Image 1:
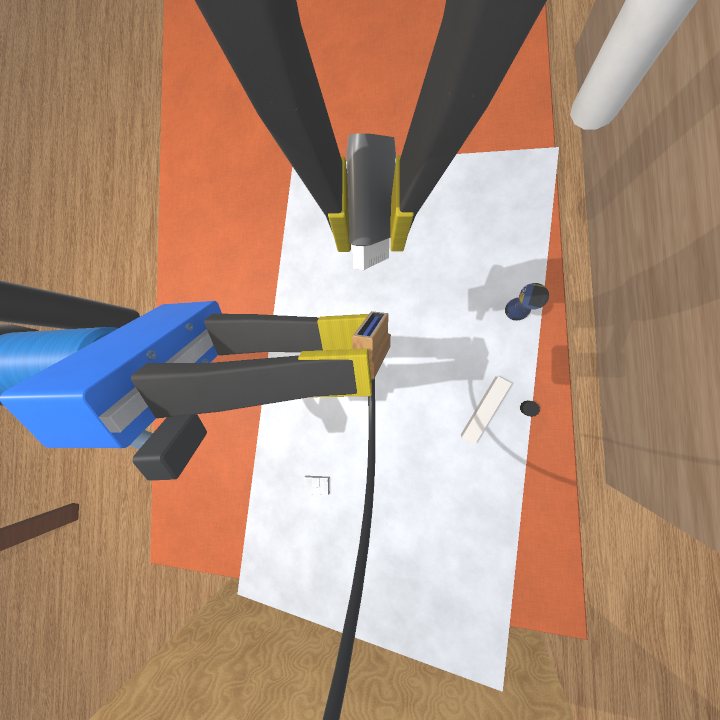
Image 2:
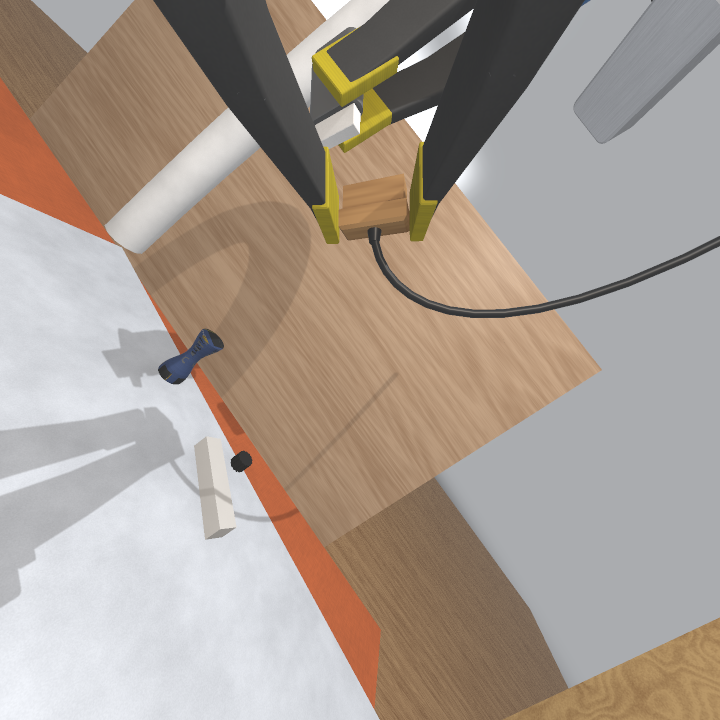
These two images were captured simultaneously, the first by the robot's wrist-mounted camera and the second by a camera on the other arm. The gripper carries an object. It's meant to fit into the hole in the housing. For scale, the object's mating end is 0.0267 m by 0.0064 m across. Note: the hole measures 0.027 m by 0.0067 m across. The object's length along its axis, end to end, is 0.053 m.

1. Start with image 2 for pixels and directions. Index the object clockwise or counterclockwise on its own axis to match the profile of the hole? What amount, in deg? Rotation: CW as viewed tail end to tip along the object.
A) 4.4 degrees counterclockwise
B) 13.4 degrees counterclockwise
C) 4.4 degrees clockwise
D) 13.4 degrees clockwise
B
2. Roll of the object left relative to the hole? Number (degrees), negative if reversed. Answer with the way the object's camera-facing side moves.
13.4
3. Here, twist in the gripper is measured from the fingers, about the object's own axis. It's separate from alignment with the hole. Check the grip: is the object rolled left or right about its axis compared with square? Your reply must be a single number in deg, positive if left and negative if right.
30.7
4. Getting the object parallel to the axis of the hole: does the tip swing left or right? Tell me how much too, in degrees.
0.0 degrees
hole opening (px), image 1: (371, 323)
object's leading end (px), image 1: (371, 263)
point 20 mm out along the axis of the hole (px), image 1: (371, 285)
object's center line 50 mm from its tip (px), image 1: (372, 145)
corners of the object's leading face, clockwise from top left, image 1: (353, 268), (379, 256), (389, 258), (363, 270)
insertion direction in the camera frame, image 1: [0.02, 0.83, 0.55]
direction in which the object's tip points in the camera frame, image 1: [0.02, 0.83, 0.55]
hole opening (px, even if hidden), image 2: (375, 186)
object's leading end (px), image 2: (334, 140)
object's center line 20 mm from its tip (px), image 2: (335, 105)
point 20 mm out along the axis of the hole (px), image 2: (375, 150)
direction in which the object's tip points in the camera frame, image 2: [-0.02, 0.99, -0.11]
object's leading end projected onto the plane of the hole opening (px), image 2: (333, 185)
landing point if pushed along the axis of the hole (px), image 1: (371, 307)
